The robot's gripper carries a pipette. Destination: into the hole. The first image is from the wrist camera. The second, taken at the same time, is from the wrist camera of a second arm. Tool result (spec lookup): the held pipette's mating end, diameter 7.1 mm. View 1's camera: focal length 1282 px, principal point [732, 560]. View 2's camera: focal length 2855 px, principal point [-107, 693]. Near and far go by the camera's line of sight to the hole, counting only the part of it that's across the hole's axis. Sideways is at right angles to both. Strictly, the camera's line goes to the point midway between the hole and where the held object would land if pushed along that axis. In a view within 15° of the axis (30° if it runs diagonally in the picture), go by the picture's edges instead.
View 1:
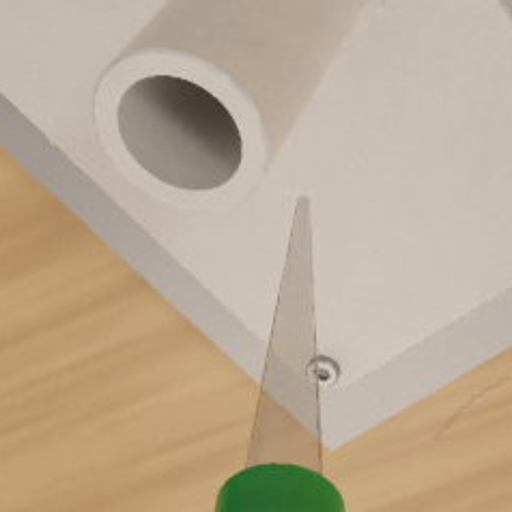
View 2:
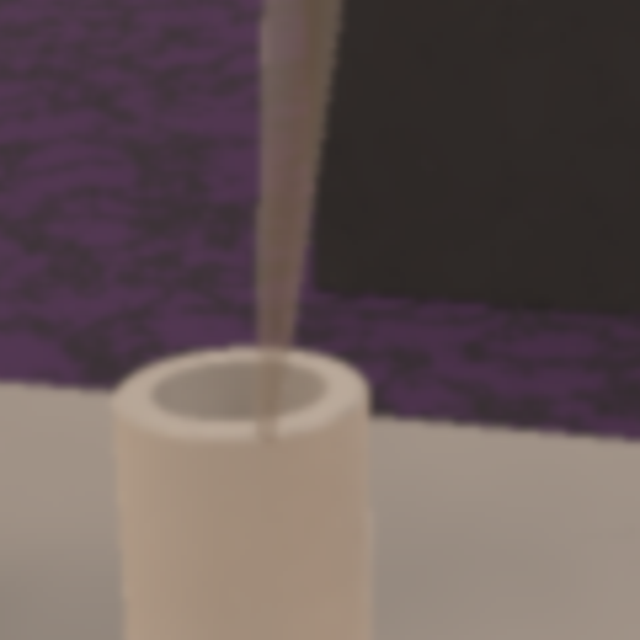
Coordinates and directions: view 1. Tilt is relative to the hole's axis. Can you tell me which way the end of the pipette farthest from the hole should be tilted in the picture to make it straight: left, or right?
Left
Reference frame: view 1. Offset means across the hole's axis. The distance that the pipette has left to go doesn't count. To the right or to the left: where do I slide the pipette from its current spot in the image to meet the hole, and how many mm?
To the left, 14.2 mm
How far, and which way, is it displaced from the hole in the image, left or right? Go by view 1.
14.2 mm right
